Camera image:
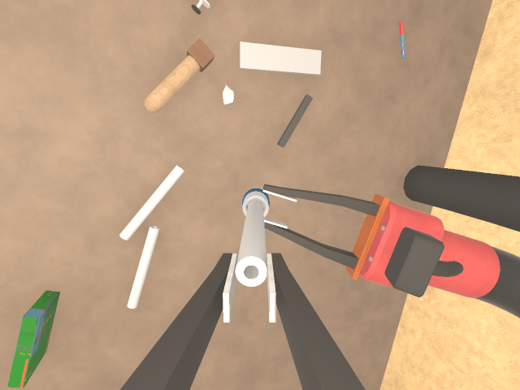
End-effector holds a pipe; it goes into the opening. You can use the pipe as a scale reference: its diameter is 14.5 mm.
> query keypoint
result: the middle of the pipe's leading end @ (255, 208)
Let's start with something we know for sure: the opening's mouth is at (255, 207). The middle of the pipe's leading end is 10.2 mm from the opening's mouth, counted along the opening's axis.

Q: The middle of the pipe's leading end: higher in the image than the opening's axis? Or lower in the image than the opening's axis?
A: higher
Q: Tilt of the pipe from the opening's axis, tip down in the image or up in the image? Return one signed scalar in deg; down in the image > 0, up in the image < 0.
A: 1
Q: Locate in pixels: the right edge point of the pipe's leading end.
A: (263, 208)
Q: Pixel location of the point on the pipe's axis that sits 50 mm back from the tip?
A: (254, 222)
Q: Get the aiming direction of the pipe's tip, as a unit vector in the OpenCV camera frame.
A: [0.00, -0.17, 0.99]
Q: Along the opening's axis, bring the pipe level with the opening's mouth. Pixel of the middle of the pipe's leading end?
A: (255, 205)
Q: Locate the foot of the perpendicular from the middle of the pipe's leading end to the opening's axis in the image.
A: (255, 210)
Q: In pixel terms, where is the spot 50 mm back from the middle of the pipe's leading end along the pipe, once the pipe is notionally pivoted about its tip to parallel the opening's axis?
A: (254, 223)
